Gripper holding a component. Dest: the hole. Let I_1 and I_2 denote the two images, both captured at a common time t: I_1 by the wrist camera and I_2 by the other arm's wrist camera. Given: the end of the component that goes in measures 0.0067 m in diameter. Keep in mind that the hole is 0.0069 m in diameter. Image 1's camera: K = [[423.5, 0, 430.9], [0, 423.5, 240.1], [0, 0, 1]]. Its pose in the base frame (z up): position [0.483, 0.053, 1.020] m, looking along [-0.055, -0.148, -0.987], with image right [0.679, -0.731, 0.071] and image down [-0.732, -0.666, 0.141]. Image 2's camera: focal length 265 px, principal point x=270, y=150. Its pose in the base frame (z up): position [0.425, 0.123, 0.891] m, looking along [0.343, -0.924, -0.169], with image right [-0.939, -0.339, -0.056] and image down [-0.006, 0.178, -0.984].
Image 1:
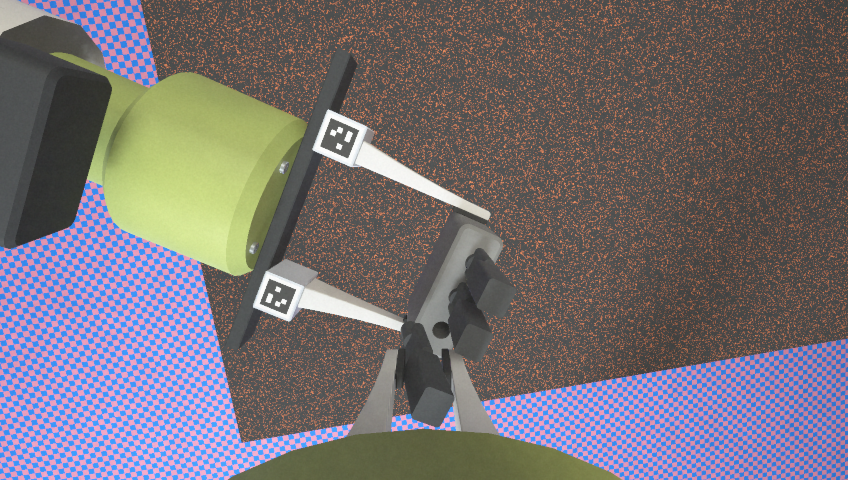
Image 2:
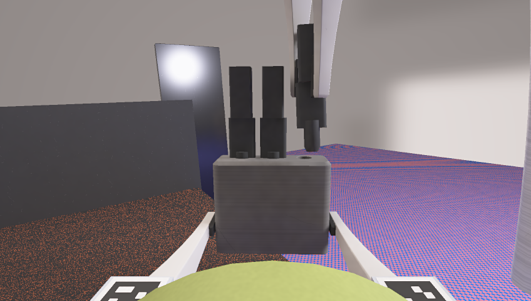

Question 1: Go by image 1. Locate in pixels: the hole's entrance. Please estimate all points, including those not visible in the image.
x=441, y=330

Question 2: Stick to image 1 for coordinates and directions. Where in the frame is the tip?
x=409, y=327

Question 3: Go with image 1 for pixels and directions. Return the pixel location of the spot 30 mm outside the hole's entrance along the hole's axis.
x=448, y=368

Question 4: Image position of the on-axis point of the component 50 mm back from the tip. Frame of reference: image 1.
x=433, y=407

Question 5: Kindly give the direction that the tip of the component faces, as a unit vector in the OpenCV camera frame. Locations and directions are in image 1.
[-0.17, -0.20, 0.96]

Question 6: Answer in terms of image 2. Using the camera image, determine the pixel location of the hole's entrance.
x=304, y=157

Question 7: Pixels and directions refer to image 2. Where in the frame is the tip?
x=312, y=151

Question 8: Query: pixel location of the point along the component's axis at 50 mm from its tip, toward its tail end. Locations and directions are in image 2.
x=308, y=28

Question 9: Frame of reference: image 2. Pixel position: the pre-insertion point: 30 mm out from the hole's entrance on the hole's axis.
x=305, y=91

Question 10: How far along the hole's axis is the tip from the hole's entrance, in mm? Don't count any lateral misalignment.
5.1 mm

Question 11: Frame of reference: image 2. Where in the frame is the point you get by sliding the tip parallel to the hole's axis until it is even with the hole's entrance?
x=312, y=163

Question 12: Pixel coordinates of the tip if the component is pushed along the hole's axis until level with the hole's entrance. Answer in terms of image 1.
x=409, y=322

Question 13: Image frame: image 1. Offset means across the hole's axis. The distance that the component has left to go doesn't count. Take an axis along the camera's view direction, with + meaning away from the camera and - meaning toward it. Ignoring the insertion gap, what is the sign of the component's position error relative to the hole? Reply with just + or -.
-

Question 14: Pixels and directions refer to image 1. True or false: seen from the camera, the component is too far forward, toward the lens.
True

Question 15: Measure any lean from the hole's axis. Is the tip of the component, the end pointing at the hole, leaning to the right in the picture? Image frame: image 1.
No

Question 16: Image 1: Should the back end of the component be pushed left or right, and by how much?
Left, 7°

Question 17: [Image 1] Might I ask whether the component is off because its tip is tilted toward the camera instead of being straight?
Yes

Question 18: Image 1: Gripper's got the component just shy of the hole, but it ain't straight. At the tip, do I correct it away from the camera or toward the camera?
Away

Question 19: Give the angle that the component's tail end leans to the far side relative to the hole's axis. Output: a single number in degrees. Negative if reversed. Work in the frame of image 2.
+7

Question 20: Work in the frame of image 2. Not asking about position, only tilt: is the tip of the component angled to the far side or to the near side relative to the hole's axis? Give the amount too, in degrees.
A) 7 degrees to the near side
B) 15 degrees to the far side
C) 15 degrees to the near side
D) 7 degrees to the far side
A

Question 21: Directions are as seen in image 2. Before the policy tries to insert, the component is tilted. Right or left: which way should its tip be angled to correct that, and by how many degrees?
Left, 3 degrees

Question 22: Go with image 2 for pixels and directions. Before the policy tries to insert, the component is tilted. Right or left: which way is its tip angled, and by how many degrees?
Right, 3 degrees
